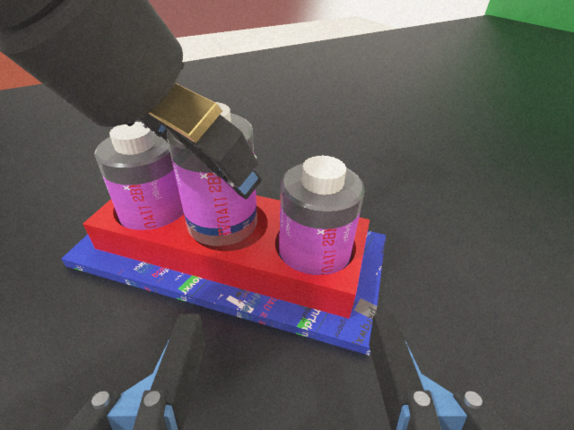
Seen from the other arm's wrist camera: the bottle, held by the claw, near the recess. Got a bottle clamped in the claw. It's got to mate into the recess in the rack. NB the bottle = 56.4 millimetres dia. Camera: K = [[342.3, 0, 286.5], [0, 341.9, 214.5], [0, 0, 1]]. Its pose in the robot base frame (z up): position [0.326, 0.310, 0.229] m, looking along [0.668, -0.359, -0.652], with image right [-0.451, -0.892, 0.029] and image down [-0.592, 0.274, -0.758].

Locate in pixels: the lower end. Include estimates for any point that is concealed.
[222, 223]

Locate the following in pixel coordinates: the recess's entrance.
[229, 223]

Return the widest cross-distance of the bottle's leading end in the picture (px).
65 px

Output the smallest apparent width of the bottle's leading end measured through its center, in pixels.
42 px

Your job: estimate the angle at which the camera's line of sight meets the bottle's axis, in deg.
49°

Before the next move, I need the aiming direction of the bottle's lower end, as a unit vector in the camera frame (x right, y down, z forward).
[-0.02, 0.76, 0.65]

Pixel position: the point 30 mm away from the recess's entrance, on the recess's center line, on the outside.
[226, 194]

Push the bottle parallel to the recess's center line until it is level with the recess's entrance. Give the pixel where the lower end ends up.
[222, 223]

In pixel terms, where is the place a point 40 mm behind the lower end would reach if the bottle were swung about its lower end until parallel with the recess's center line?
[217, 183]

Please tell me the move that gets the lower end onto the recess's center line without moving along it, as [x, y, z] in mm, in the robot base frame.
[-1.8, -5.2, 0.0]

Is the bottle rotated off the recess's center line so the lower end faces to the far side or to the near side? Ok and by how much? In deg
0°

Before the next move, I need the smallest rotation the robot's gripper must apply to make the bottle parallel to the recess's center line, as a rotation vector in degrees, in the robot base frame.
[0, -1, 0]

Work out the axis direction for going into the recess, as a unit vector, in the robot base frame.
[0.00, 0.00, -1.00]

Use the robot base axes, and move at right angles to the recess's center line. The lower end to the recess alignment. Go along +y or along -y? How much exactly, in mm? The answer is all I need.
-y, 5 mm
